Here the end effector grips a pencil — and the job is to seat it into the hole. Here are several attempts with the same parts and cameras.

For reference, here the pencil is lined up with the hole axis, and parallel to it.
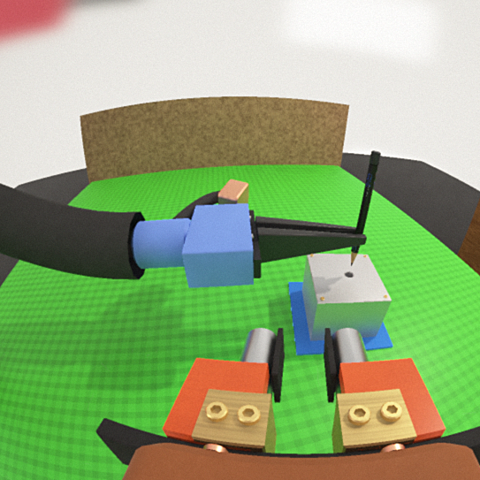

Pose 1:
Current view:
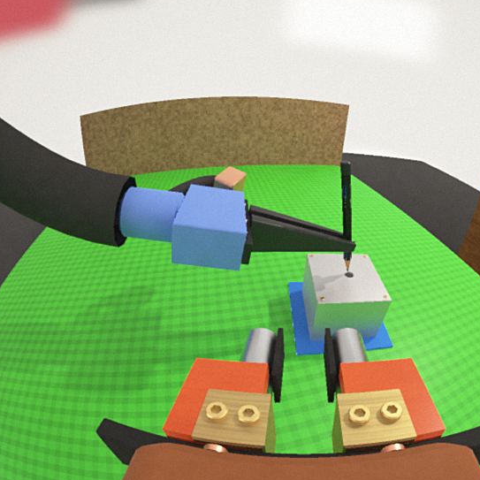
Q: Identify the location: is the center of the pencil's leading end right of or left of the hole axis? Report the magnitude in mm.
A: left, 2.4 mm

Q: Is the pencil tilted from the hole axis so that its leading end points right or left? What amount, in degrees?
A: right, 10°

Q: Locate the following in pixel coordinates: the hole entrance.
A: (349, 274)

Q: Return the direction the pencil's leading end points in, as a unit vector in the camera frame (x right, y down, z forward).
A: [0.11, 0.79, 0.61]

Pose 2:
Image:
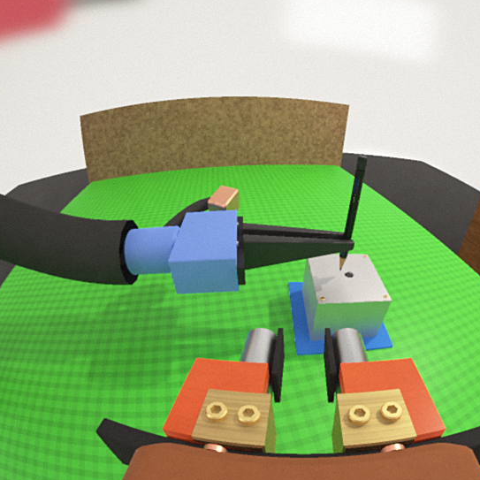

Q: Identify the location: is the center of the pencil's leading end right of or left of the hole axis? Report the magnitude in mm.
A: left, 10.5 mm

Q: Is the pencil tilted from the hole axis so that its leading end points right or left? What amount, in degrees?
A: 0°

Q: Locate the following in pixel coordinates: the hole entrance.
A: (349, 274)

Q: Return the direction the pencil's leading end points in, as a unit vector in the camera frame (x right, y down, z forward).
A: [-0.10, 0.83, 0.55]

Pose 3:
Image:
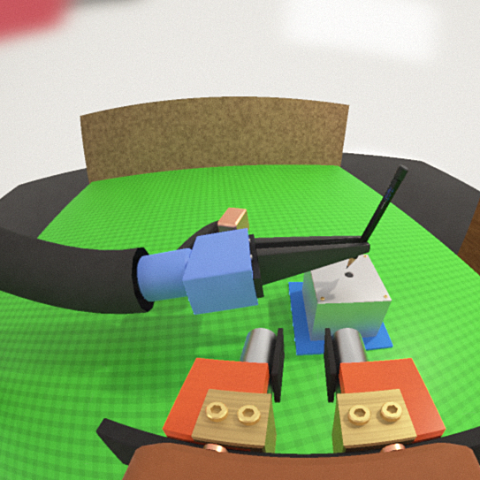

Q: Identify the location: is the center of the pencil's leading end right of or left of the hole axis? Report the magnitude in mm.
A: left, 4.3 mm

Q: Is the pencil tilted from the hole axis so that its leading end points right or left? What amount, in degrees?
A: left, 14°

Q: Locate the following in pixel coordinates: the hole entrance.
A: (349, 274)

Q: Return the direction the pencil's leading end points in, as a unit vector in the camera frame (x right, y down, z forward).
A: [-0.30, 0.70, 0.65]

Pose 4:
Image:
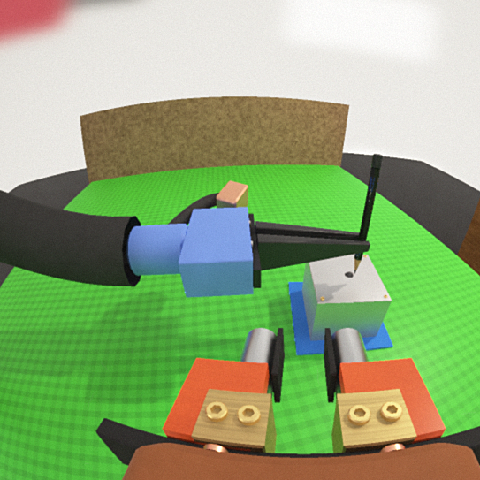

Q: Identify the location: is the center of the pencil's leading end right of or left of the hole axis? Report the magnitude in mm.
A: right, 5.6 mm

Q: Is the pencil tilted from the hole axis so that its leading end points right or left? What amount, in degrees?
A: right, 2°

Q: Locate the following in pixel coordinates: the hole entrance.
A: (349, 274)

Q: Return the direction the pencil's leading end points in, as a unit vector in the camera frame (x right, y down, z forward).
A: [-0.08, 0.85, 0.53]
